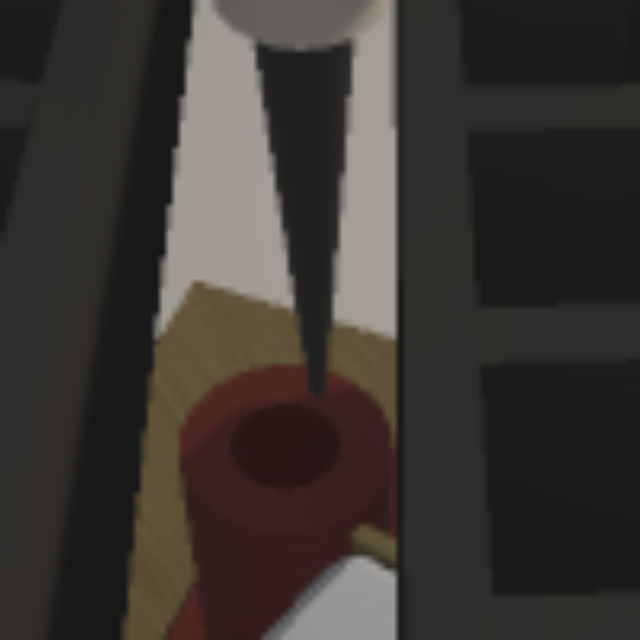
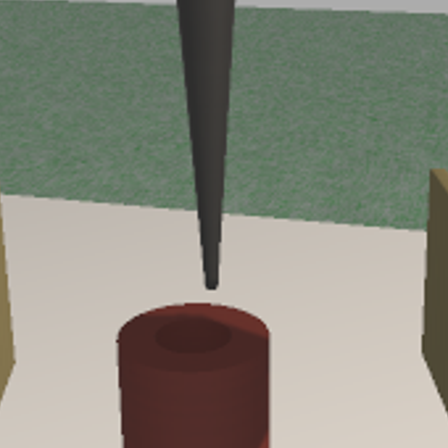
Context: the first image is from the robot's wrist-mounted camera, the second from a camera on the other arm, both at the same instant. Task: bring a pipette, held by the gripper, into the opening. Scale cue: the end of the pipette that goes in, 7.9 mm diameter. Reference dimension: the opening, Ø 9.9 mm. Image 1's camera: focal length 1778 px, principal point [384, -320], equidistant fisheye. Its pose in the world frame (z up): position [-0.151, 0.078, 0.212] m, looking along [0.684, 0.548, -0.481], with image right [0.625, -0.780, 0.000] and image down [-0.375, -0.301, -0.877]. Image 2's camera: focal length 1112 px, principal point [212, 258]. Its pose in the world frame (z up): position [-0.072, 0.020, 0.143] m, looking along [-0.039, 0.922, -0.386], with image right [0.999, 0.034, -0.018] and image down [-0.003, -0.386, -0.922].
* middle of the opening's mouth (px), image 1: [285, 445]
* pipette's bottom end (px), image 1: [317, 388]
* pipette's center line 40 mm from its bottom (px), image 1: [304, 48]
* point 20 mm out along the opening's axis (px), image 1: [276, 303]
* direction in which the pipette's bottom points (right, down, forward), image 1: [0.00, 0.88, 0.48]
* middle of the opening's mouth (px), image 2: [193, 335]
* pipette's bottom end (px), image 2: [211, 287]
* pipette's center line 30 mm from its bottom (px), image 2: [206, 43]
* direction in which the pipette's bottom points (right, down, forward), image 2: [0.02, 0.92, 0.39]
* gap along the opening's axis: 8 mm
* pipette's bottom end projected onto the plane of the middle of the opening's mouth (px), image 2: [212, 342]
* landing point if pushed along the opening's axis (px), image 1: [319, 439]

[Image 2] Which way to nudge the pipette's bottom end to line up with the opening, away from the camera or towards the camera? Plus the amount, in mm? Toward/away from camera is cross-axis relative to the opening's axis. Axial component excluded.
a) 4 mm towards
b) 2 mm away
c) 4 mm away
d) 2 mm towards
b

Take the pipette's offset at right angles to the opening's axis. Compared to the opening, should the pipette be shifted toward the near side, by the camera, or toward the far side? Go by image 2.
Toward the far side, 2 mm.
